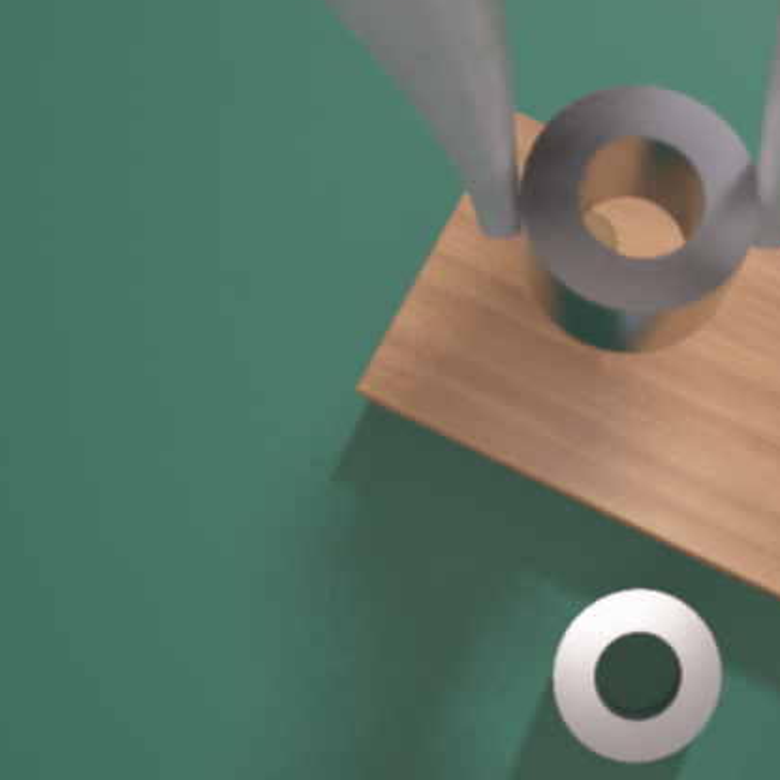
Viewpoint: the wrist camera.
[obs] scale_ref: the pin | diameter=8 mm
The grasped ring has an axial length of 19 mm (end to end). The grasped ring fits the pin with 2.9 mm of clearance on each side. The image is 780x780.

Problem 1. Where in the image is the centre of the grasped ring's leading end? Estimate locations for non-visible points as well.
(629, 250)

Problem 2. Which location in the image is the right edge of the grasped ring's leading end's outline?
(734, 255)

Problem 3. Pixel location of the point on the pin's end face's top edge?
(585, 213)

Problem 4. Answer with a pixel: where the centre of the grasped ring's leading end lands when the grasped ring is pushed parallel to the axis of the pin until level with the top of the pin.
(628, 262)

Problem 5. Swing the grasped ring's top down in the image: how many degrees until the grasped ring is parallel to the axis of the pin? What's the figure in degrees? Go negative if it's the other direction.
4

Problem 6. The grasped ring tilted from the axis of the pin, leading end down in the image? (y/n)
yes

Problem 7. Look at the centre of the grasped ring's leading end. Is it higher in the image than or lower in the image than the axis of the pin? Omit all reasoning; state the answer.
lower

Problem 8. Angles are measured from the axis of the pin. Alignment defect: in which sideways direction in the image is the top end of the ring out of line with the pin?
Right

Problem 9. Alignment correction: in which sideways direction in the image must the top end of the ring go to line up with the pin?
Left
